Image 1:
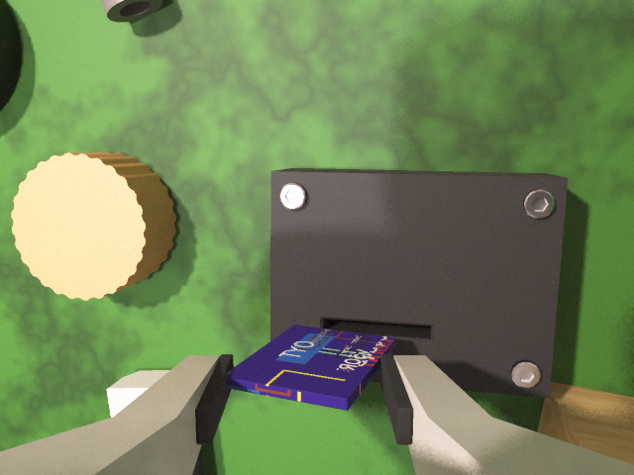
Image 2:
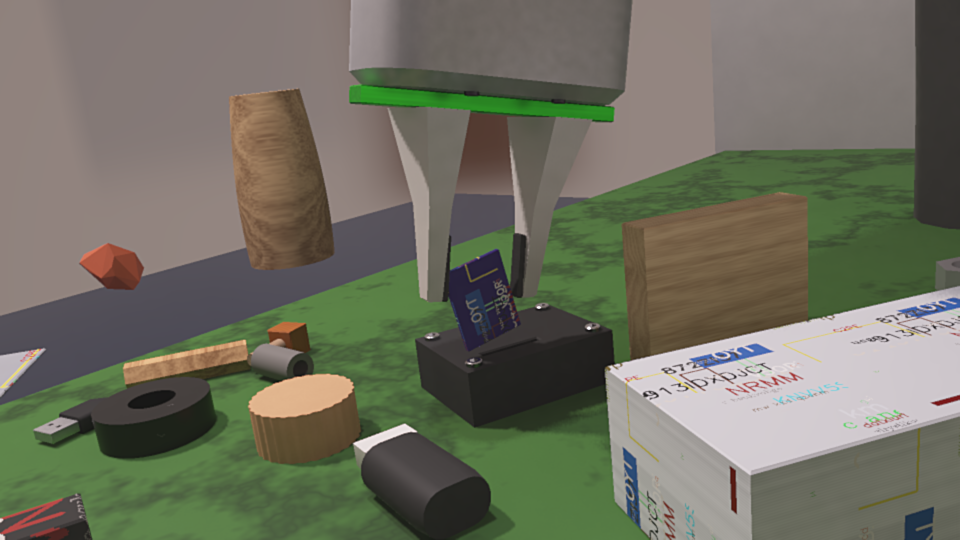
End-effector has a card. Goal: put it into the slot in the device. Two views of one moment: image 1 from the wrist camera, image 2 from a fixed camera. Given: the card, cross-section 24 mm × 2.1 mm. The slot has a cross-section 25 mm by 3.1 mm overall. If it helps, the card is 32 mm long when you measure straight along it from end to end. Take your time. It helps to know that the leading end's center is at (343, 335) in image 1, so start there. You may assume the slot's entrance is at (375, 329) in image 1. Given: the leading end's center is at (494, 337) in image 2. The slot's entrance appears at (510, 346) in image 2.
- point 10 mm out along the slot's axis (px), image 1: (371, 344)
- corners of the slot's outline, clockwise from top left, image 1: (322, 319), (431, 327), (430, 339), (322, 331)
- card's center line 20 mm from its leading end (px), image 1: (308, 367)
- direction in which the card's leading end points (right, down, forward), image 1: [0.38, -0.15, 0.91]
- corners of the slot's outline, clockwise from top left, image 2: (480, 353), (536, 337), (540, 339), (483, 355)
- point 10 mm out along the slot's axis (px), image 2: (508, 321)
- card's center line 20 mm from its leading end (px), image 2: (479, 290)
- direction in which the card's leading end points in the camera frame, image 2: [0.28, 0.90, 0.34]
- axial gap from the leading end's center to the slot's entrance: 0.53 cm
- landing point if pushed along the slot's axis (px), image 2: (495, 350)
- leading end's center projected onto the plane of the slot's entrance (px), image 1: (346, 327)
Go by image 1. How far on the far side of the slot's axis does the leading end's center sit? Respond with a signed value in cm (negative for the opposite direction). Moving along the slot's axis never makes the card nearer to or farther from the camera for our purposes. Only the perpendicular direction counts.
0.21
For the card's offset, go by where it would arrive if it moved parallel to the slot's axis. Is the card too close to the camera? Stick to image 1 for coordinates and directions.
No.
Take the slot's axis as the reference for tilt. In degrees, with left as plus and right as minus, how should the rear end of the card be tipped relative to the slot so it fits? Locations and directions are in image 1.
-11°
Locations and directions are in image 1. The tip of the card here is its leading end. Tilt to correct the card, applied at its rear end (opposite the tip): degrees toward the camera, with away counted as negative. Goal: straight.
4°
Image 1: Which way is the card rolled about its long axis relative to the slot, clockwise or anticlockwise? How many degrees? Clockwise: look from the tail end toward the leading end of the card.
1 deg anticlockwise
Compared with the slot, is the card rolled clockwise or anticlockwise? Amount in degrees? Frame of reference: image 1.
1 deg anticlockwise
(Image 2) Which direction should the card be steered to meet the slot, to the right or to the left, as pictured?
It should be steered to the right.
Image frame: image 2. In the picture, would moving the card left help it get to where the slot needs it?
No
